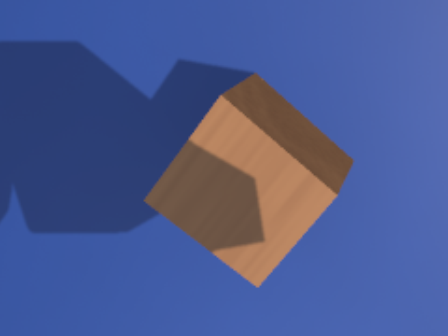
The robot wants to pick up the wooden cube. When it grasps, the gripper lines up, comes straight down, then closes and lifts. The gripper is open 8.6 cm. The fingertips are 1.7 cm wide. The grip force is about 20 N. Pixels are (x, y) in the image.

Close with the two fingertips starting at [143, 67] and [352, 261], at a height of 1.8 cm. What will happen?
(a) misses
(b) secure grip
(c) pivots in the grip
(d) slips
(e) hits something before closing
b
